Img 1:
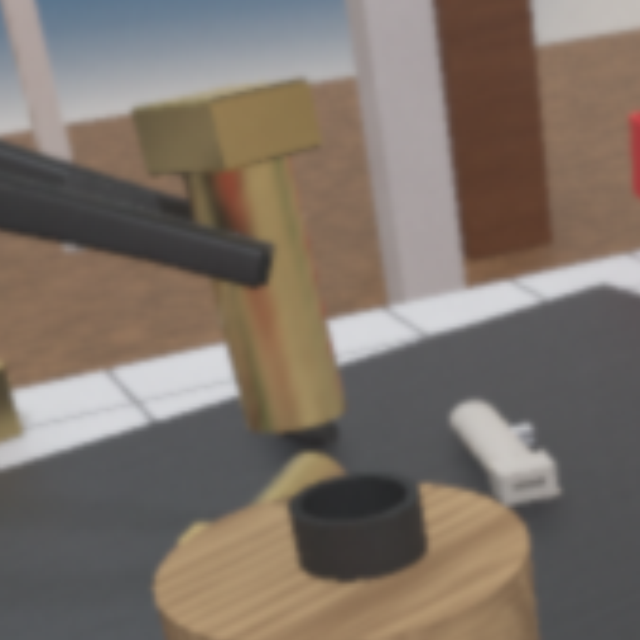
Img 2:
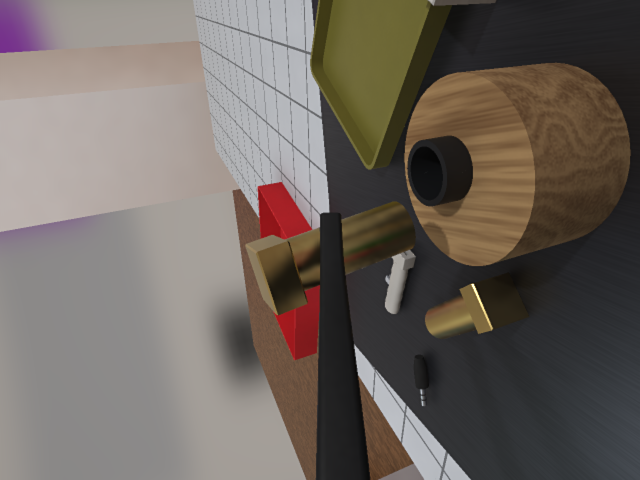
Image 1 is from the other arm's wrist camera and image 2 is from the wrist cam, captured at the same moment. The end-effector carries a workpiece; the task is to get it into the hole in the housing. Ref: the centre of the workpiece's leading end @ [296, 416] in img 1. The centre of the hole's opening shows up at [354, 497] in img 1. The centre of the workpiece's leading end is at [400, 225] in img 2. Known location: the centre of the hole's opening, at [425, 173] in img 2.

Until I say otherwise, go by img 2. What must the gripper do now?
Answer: Swing the workpiece's back end 7° up in the image and 2° closer to the camera, pivoting on its leading end. Shift the workpiece 15.4 mm up in the image and 6.0 mm closer to the camera. Then guide it straight in.
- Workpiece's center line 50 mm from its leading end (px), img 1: [220, 99]
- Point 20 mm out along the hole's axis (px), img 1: [334, 380]
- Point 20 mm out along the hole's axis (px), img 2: [372, 184]
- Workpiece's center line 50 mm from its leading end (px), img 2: [262, 277]
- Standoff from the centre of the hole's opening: 9.8 mm
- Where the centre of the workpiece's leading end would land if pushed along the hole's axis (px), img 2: [425, 220]
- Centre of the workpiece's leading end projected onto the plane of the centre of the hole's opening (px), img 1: [306, 471]
